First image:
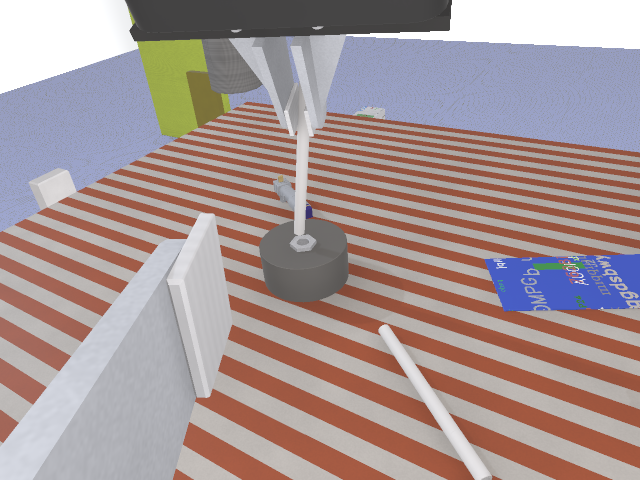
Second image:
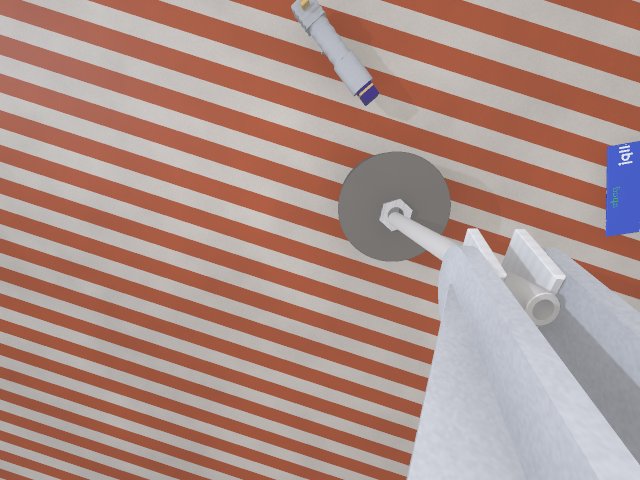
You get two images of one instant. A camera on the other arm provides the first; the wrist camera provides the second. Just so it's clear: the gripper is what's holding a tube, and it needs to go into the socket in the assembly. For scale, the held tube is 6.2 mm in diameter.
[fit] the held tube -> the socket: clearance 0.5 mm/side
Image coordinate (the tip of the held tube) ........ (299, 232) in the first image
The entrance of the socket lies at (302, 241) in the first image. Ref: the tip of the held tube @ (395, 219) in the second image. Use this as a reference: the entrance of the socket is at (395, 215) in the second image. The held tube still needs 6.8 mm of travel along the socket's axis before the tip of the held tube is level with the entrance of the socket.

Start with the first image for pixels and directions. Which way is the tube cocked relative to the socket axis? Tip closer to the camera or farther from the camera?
Farther

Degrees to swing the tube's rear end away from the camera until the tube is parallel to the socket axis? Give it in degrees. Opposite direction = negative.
2.3

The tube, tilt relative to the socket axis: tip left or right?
Left

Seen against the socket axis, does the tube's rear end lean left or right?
Right
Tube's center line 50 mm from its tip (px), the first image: (302, 153)
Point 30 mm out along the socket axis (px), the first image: (297, 196)
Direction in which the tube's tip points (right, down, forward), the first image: [-0.05, 0.82, 0.57]
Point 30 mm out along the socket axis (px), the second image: (408, 229)
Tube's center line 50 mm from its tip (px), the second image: (445, 249)
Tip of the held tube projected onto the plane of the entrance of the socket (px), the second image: (392, 216)
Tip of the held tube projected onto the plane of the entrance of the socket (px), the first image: (300, 241)

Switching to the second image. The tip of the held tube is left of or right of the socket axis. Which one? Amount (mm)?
Left, 1.4 mm

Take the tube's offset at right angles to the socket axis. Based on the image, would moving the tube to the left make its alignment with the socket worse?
Yes
